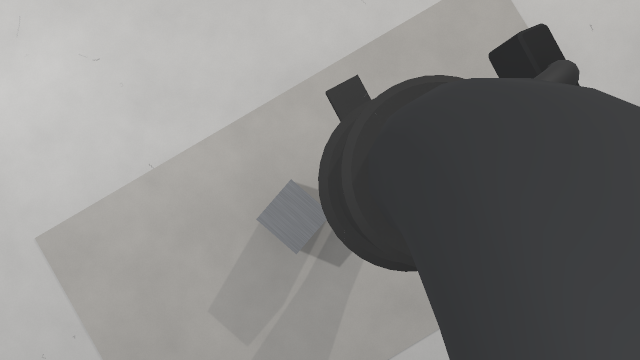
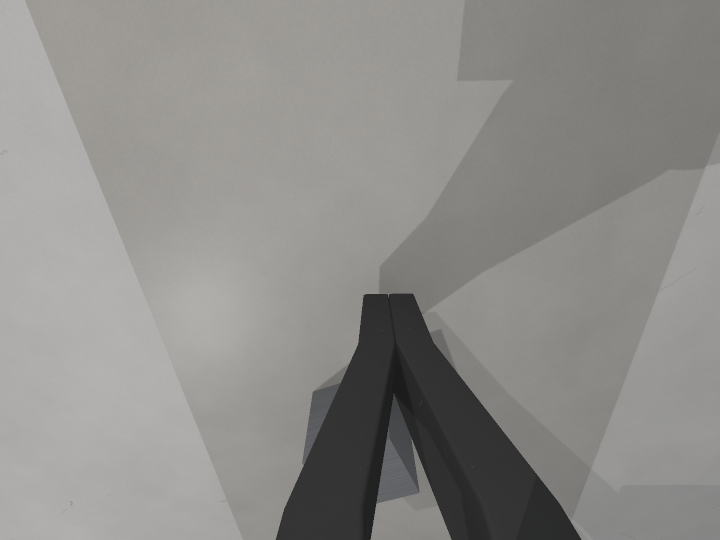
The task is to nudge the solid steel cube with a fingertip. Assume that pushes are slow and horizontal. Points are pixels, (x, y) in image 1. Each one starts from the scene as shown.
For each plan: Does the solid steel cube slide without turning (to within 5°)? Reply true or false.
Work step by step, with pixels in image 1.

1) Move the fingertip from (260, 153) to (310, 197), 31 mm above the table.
Center of mass: (294, 216)
Looking along the push, its line passes 17 mm left of the center of mass.
Pushing on the left turns it clockwise.
Answer: false

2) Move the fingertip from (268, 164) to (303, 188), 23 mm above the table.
Center of mass: (294, 216)
Looking along the push, its line passes 19 mm left of the center of mass.
Pushing on the left turns it clockwise.
Answer: false

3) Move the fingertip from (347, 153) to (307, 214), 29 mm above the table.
Center of mass: (294, 216)
Looking along the push, its line passes 7 mm left of the center of mass.
Pushing on the left turns it clockwise.
Answer: false

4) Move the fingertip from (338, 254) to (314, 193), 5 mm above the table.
Center of mass: (294, 216)
Looking along the push, its line passes 19 mm right of the center of mass.
Pushing on the right turns it counterclockwise.
Answer: false

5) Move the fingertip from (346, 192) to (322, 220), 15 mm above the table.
Center of mass: (294, 216)
Looking along the push, its line passes 17 mm left of the center of mass.
Pushing on the left turns it clockwise.
Answer: false
